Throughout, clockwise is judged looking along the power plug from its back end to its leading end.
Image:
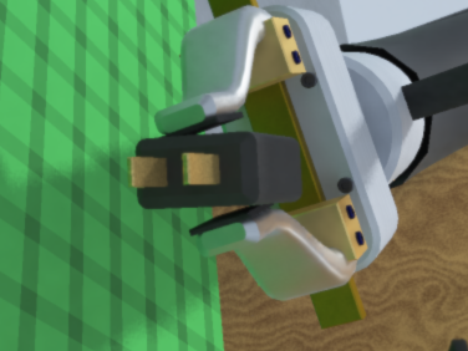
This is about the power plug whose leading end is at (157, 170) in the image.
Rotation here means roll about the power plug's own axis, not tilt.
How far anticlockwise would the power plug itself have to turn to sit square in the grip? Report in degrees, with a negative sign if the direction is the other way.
-14.4
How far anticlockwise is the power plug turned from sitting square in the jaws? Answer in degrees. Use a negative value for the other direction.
14.4
